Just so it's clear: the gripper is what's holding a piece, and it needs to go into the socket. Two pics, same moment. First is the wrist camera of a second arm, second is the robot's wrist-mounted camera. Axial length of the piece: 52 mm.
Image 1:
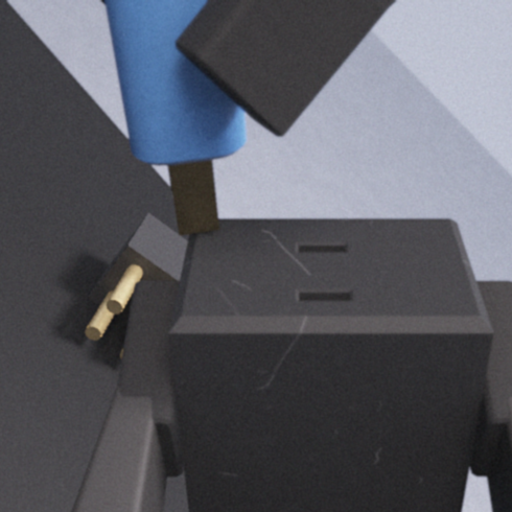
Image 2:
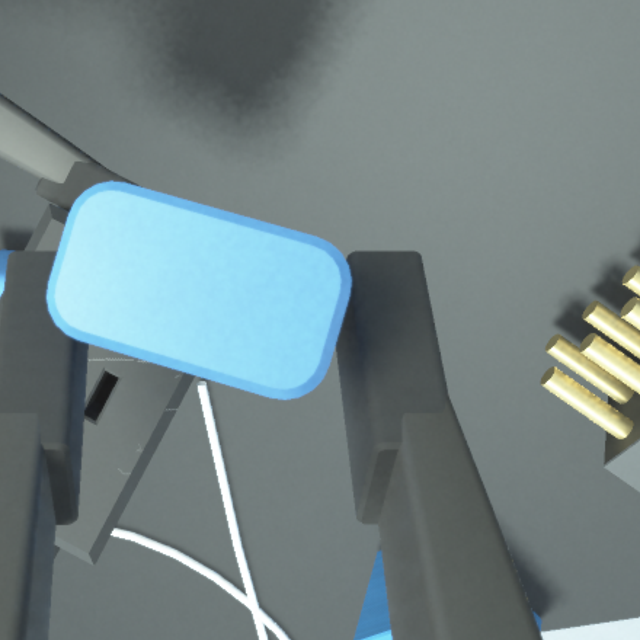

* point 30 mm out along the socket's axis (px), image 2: (24, 401)
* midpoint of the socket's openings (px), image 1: (322, 269)
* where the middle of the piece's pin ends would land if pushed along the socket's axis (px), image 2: (231, 304)

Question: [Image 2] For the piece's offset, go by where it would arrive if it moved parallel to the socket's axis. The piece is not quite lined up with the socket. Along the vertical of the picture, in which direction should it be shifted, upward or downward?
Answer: Downward

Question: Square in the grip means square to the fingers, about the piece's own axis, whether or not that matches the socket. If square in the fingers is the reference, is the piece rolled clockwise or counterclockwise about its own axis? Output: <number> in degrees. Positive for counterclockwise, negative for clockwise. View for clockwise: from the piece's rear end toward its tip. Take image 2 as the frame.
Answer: -16
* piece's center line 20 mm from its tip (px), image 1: (179, 92)
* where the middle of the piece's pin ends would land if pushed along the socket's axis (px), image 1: (194, 214)

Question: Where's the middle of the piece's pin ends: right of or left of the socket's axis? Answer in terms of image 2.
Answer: right
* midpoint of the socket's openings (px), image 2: (60, 375)
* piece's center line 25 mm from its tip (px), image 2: (217, 298)
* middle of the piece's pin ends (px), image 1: (194, 209)

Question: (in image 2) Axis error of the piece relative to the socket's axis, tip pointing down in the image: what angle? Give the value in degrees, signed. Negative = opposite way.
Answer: 4

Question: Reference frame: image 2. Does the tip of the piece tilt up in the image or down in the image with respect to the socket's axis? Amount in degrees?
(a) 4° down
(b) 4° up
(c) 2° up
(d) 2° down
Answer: a
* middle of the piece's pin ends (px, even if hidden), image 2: (231, 305)
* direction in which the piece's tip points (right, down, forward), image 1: [0.02, 0.75, 0.66]
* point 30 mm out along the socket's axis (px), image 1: (327, 62)

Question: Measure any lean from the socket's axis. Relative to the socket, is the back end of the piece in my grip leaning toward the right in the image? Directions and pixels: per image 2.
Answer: No

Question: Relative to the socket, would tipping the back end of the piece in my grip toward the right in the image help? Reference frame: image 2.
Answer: Yes

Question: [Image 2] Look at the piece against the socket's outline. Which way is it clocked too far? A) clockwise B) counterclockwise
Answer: B

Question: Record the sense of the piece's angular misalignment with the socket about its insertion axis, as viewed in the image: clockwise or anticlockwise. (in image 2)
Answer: anticlockwise

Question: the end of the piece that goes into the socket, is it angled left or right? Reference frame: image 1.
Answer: right

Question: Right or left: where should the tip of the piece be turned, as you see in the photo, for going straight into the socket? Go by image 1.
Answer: left
